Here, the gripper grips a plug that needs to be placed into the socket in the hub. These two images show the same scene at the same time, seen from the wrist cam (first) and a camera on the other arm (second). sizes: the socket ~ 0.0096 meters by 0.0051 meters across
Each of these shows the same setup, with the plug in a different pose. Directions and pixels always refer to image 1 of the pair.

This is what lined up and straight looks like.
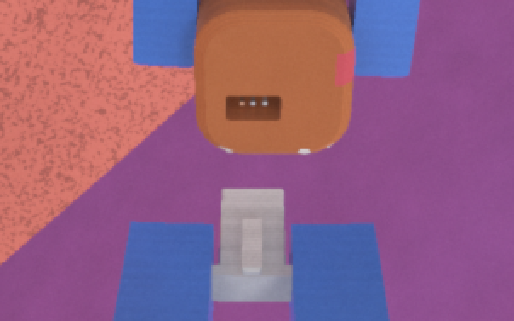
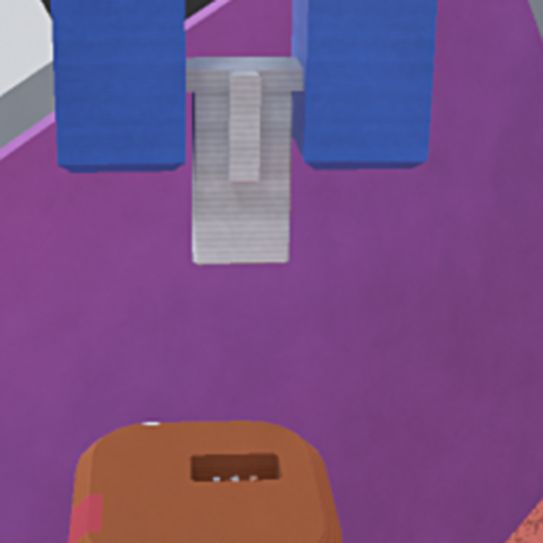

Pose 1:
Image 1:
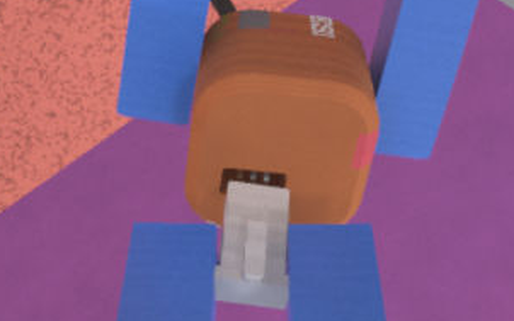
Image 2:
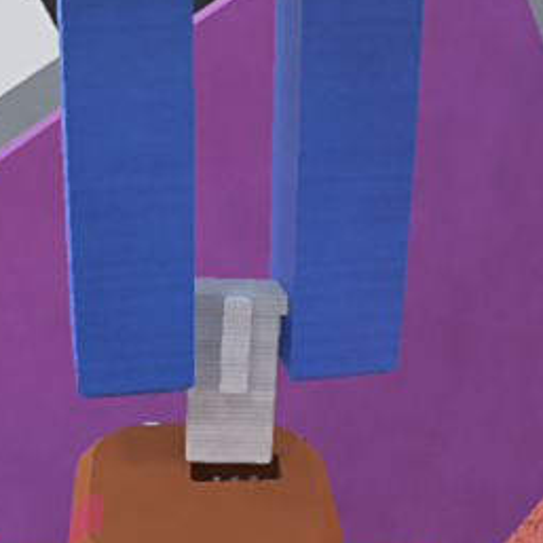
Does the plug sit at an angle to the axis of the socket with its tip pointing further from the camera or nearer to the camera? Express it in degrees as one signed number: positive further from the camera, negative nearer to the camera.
-6
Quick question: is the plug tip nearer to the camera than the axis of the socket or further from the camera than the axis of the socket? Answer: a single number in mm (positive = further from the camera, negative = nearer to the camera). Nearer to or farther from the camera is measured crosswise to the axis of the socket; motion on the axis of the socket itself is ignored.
1
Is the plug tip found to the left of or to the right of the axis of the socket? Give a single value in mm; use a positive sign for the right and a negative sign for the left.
1
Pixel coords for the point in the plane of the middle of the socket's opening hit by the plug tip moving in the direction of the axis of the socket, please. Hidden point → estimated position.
[257, 190]
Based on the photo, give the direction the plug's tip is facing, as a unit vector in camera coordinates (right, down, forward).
[0.08, -0.50, 0.86]

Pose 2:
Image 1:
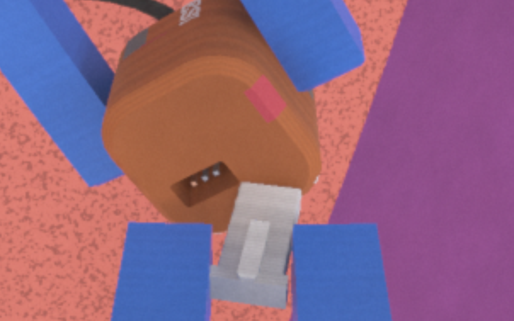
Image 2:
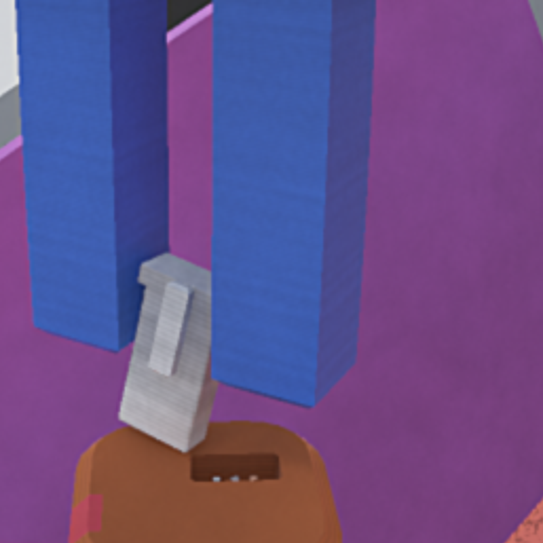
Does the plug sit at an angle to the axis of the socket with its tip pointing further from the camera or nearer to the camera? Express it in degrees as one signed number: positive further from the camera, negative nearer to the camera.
-6
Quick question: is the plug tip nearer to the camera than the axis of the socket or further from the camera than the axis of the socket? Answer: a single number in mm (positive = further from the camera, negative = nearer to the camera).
1
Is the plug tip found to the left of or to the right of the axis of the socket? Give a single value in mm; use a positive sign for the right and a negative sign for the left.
10
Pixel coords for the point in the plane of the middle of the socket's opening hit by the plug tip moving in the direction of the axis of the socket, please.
[270, 190]
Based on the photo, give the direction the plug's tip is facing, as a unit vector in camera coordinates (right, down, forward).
[0.21, -0.49, 0.85]

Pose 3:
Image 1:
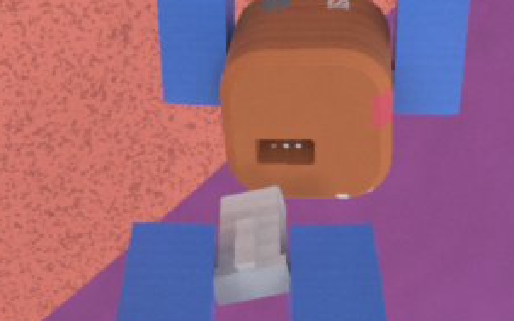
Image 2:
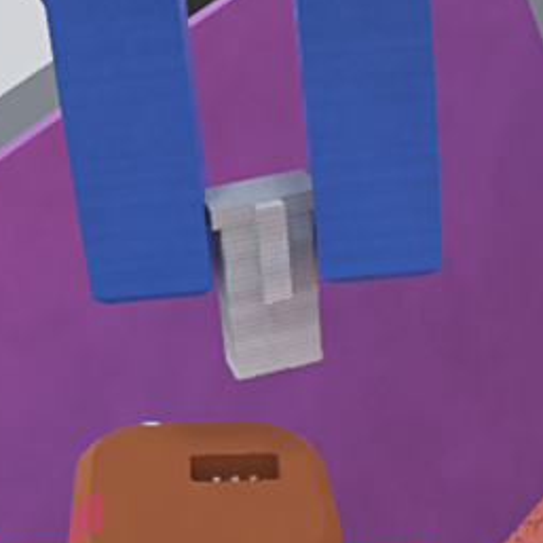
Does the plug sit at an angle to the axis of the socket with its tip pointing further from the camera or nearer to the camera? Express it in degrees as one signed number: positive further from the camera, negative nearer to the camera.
5
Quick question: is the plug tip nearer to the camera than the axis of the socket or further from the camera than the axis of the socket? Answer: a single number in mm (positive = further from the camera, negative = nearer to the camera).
1
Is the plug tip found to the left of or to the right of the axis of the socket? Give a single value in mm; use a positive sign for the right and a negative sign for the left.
-4
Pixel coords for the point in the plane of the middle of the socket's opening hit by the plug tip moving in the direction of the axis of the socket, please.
[262, 151]
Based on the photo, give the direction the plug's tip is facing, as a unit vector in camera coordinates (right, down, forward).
[0.04, -0.34, 0.94]

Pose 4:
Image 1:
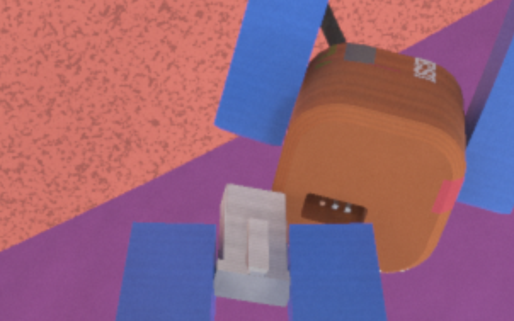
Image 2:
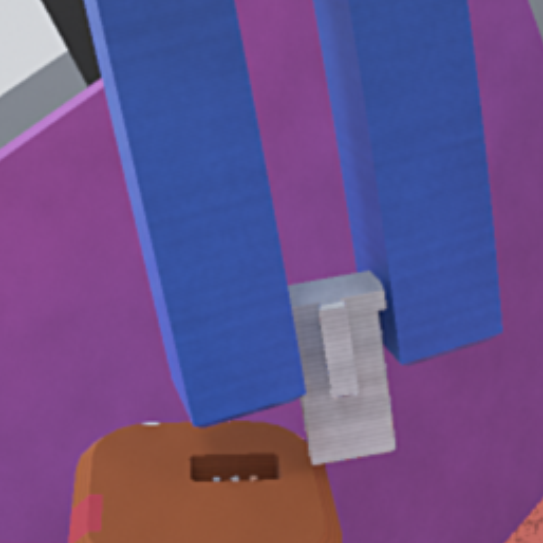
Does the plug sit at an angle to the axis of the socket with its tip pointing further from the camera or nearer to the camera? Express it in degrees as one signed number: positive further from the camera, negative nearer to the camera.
-1
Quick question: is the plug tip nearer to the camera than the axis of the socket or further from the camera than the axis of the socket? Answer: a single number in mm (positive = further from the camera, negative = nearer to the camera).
-1
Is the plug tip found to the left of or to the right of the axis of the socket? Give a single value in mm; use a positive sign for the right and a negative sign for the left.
-12
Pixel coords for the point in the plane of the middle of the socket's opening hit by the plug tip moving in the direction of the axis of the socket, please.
[255, 190]
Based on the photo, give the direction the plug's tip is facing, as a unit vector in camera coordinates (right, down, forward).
[0.03, -0.41, 0.91]
